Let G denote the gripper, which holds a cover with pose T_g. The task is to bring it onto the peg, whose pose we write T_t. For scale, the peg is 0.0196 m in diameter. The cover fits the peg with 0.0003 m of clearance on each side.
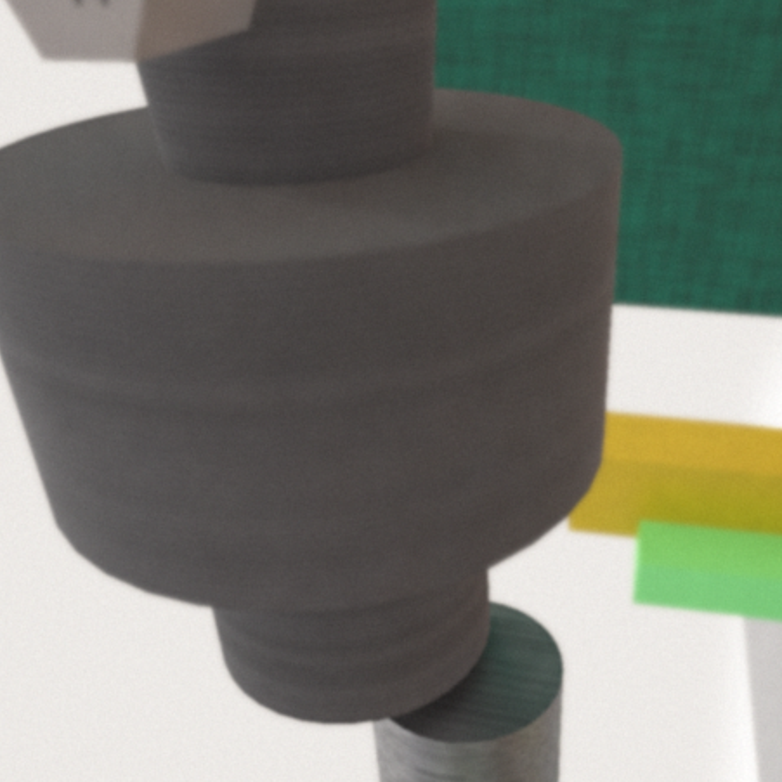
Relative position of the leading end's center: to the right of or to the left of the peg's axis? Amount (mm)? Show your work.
Leading end at (357, 622), peg at (465, 664)
Gap along the axis ≈ 1.7 mm
Pushed straight on, it lands at (359, 634)
Its miss has a component of 103.2 px to the left
Scale that way ≈ 9.89 px/mm
Offset = 103.2 / 9.89 = 10.4 mm
So: Left, 10.4 mm

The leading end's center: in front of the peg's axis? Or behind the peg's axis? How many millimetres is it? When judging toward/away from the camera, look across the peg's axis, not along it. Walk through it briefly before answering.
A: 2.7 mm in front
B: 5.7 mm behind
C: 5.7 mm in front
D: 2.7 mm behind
Leading end at (357, 622), peg at (465, 664)
Gap along the axis ≈ 1.7 mm
Pushed straight on, it lands at (359, 634)
Its miss has a component of 40.0 px away from the viewer
Scale that way ≈ 7.0 px/mm
Offset = 40.0 / 7.0 = 5.7 mm
So: B
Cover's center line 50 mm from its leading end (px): (295, 114)
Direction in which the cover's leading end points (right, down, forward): [0.02, 0.85, 0.53]
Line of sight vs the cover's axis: 48 degrees
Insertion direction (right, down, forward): [0.02, 0.85, 0.53]
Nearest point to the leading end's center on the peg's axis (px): (464, 652)
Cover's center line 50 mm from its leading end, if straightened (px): (295, 114)
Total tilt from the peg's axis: 0 degrees
